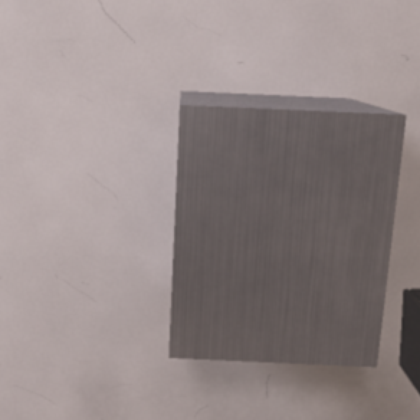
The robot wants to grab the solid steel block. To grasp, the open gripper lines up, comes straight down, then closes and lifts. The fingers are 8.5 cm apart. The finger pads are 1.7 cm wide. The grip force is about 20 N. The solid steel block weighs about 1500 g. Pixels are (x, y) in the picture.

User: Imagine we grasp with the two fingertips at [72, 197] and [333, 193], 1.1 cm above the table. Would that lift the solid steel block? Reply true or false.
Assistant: false
